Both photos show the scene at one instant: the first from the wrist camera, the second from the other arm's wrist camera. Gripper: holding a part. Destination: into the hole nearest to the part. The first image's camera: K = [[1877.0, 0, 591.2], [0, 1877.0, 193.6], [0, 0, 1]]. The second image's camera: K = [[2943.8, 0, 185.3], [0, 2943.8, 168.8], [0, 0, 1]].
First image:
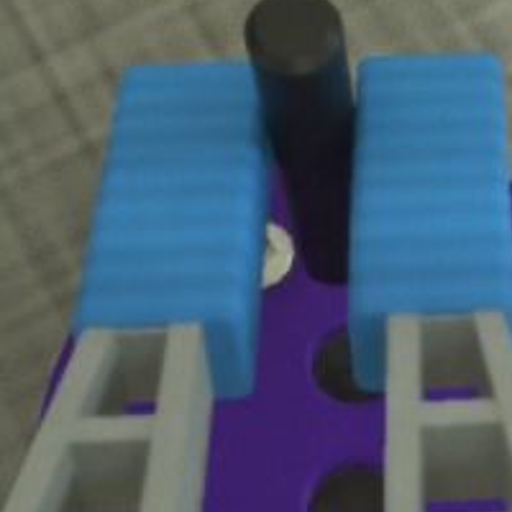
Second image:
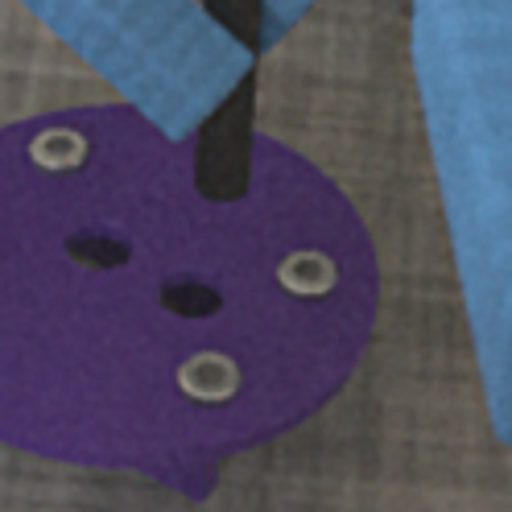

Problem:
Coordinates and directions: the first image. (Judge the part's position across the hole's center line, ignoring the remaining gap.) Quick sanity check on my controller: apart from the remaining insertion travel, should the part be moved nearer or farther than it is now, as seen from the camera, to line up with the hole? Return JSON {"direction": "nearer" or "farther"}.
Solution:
{"direction": "nearer"}

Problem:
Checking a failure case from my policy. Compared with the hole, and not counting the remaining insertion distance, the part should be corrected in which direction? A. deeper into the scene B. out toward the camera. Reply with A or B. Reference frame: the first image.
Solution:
B

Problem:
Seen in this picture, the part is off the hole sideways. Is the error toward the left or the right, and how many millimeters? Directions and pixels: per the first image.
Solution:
Toward the right, 0.7 mm
